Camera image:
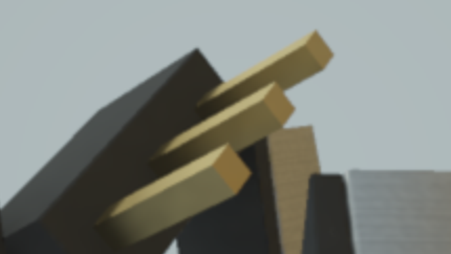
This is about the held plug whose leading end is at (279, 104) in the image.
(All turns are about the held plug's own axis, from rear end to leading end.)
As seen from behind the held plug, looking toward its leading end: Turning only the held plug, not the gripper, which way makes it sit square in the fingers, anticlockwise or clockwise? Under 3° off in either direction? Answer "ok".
Anticlockwise
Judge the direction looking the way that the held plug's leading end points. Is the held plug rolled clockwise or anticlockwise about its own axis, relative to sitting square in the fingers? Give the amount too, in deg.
31° clockwise
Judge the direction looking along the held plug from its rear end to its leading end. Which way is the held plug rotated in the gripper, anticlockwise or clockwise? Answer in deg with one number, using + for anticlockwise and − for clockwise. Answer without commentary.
-31
